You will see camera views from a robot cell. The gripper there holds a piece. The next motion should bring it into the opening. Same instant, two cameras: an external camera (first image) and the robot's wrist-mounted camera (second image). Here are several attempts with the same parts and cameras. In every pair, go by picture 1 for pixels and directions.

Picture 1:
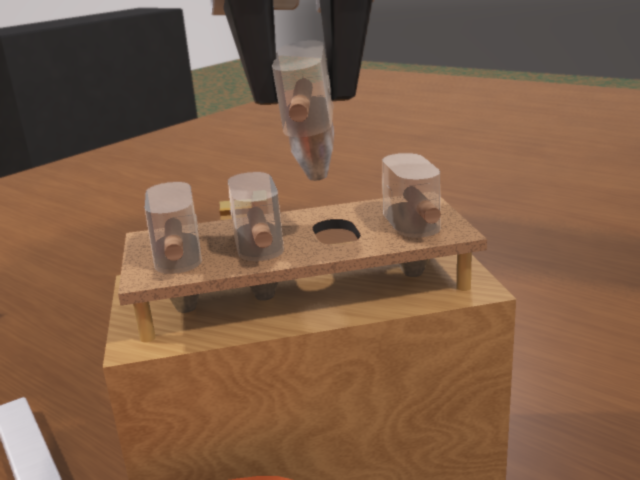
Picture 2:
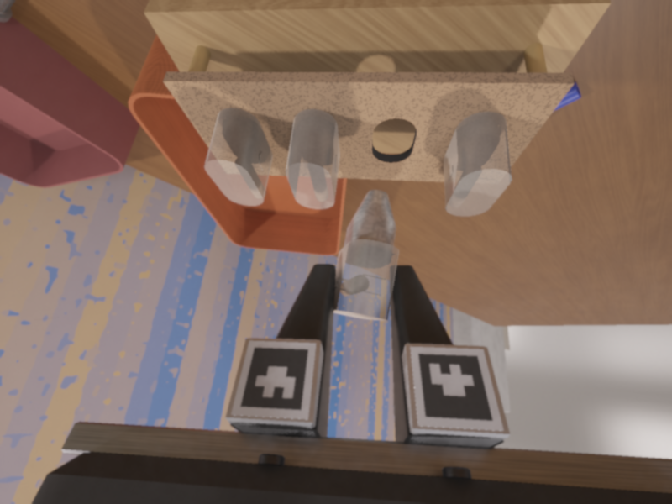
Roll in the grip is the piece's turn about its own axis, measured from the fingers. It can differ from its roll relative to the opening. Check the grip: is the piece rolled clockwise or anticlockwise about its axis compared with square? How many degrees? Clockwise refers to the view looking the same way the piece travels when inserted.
15° clockwise

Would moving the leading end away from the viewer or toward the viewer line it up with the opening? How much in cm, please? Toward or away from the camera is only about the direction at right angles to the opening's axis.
0.2 cm away

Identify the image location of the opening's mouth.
(336, 231)

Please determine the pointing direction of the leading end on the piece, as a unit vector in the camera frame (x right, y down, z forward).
[0.15, 0.85, 0.51]

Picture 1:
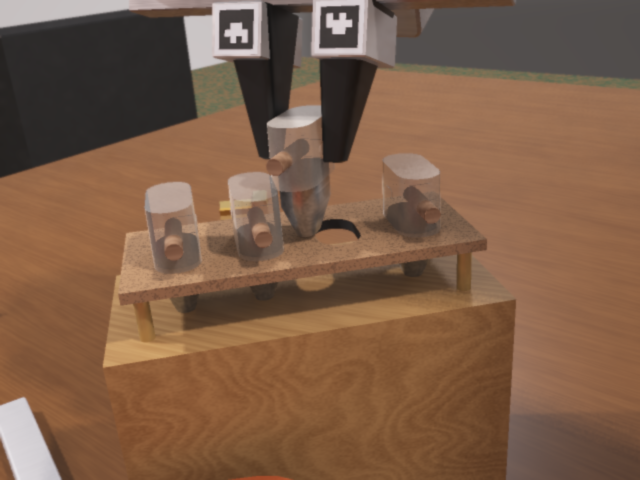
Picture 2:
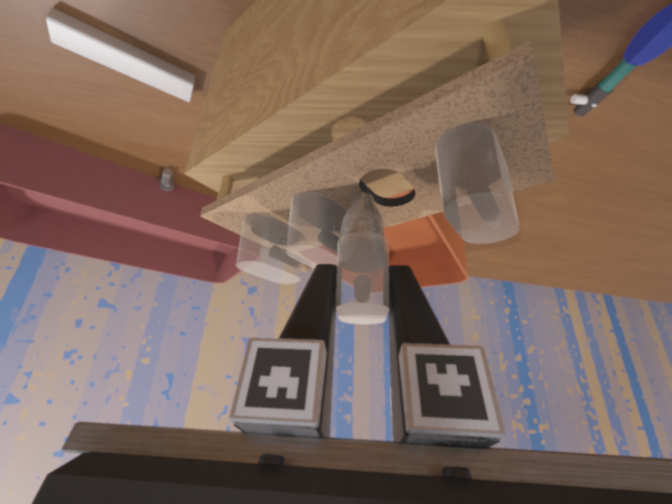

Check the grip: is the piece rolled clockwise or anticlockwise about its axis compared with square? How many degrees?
0°

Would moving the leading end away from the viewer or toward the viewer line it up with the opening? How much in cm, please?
0.1 cm away

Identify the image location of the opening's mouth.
(336, 231)

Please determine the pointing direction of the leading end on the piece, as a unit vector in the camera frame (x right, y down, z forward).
[0.07, 0.91, 0.40]
